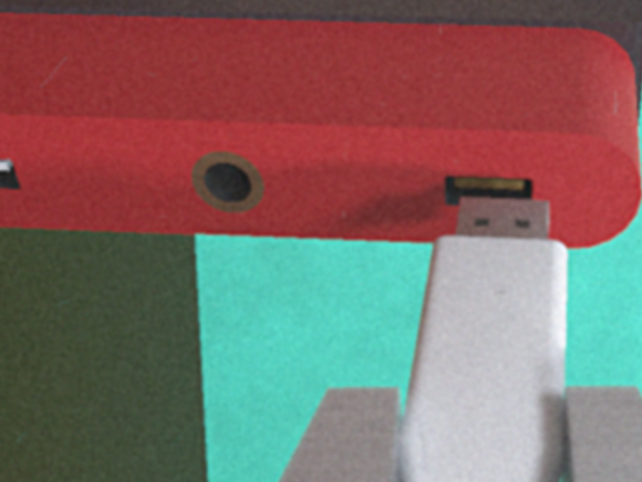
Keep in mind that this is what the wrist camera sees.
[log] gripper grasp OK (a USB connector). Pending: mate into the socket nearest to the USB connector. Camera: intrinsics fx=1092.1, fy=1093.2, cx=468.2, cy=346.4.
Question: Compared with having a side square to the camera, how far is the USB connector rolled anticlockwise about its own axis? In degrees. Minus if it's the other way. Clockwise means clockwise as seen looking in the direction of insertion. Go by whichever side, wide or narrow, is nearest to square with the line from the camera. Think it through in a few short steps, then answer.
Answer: Across its leading end, its midline runs from (460, 210) to (548, 213)
Square to the camera, that would run from (460, 207) to (548, 216)
So it's rolled about 4° anticlockwise
Answer: 4

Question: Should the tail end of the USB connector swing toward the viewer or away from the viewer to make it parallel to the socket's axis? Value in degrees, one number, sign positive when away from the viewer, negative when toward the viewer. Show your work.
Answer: Leading end at (504, 211)
30 mm back along its center line: (490, 362)
If it were straight, that would be at (490, 362)
The difference has a component of 0.1 px away from the viewer
At about 6.36 px/mm, that's 0.1 / 6.36 = 0.0 mm
Its tail end leans asin(0.0 / 30) = 0° that way
Answer: 0

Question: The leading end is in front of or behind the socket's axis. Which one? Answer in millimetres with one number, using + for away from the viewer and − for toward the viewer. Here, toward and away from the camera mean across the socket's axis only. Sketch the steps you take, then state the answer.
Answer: Leading end at (504, 211), socket at (488, 192)
Gap along the axis ≈ 7.8 mm
Pushed straight in, it lands at (507, 179)
Its miss has a component of 14.3 px toward the viewer
Scale that way ≈ 5.95 px/mm
Offset = 14.3 / 5.95 = 2.4 mm
Answer: -2.4

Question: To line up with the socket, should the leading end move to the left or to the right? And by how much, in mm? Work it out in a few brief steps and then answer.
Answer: Leading end at (504, 211), socket at (488, 192)
Gap along the axis ≈ 7.8 mm
Pushed straight in, it lands at (507, 179)
Its miss has a component of 17.5 px to the right
Scale that way ≈ 7.08 px/mm
Offset = 17.5 / 7.08 = 2.5 mm
Answer: left, 2.5 mm
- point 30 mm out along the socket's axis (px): (472, 331)
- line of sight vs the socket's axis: 34 degrees
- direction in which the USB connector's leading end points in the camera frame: [0.08, -0.67, 0.74]
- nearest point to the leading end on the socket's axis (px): (484, 224)
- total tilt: 0 degrees
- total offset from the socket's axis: 3.4 mm
